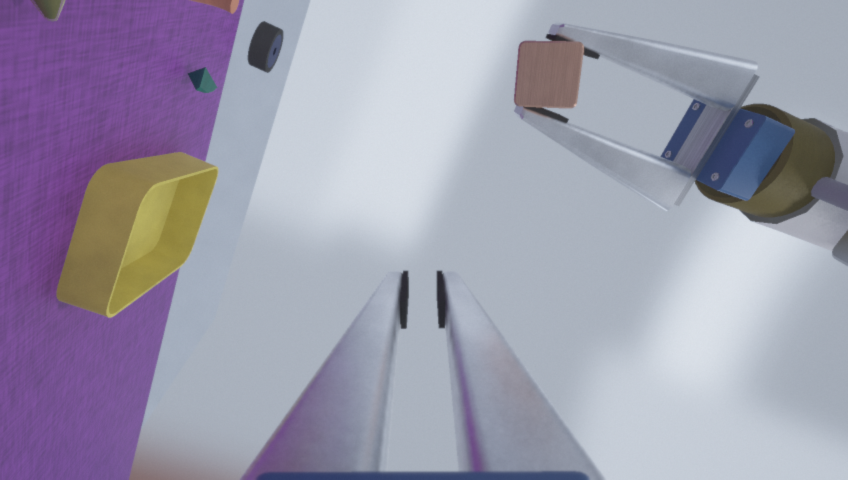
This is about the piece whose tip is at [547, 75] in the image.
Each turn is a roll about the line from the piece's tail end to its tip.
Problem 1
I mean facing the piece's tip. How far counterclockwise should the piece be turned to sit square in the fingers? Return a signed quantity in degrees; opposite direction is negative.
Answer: -19

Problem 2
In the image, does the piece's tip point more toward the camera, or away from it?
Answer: Toward

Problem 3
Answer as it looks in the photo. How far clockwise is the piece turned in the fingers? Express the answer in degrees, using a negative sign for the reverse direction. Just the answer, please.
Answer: -19

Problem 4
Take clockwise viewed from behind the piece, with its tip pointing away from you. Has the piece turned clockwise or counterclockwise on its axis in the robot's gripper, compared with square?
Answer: Clockwise
